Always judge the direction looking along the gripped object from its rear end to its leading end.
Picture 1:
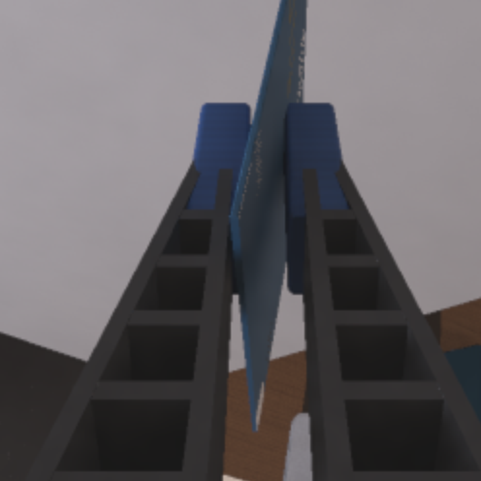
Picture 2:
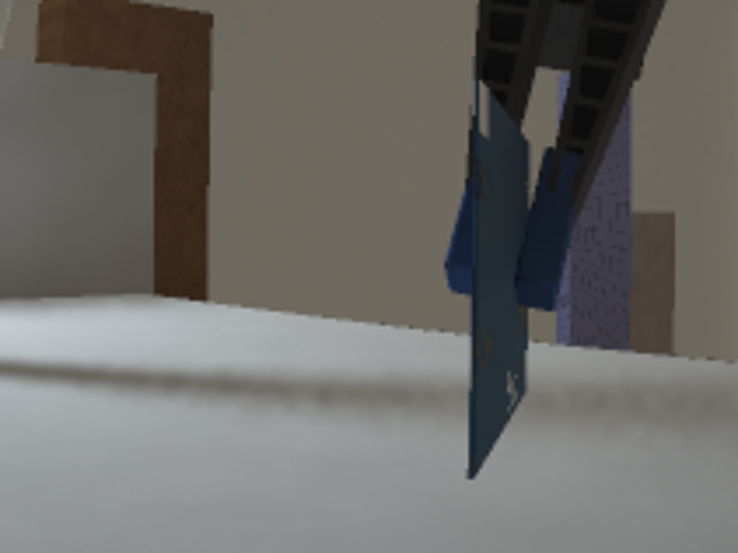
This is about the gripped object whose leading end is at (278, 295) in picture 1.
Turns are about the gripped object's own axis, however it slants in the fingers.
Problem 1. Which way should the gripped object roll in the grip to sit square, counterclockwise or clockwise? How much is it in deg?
Counterclockwise, 10 deg
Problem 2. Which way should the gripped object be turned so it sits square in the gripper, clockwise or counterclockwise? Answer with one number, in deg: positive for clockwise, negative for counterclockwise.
-10
